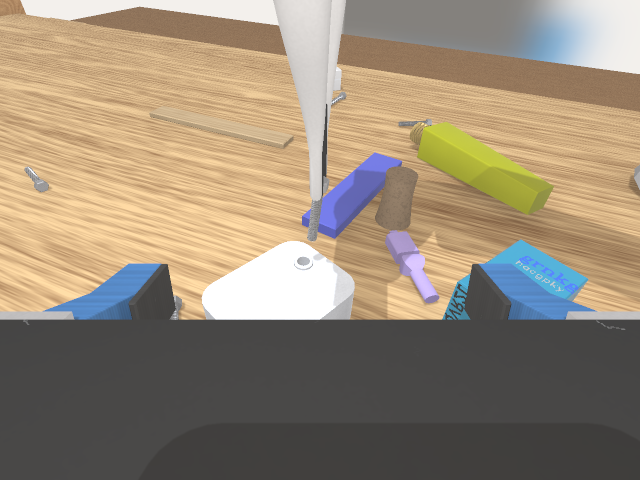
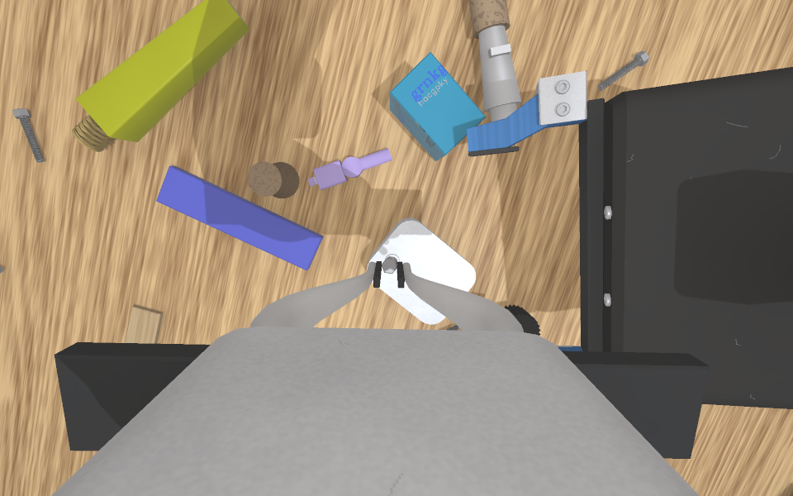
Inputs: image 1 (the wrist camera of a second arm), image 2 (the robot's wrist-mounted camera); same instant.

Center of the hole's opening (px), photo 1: (303, 261)
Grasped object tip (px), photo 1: (311, 238)
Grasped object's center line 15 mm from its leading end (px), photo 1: (316, 208)
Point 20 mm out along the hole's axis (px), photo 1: (304, 224)
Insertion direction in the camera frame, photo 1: [-0.04, 0.76, 0.65]
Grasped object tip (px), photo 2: (390, 260)
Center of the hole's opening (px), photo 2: (392, 261)
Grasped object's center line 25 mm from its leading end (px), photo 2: (389, 265)
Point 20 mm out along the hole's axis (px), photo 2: (392, 269)
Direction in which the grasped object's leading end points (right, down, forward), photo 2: [0.00, -0.10, 1.00]
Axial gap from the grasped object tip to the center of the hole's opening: 12.0 mm
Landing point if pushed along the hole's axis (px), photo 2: (390, 256)
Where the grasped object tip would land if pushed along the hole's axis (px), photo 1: (311, 260)

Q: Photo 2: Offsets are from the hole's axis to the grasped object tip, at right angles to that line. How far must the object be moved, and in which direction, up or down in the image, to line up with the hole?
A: 3.2 mm down

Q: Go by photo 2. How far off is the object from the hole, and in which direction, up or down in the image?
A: 3.2 mm up

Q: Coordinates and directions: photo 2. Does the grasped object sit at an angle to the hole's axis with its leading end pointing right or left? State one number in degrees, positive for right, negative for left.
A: 0

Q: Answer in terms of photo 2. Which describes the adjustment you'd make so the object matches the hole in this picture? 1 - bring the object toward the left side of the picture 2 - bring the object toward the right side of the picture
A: 2

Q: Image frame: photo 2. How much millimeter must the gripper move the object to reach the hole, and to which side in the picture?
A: 1.1 mm to the right
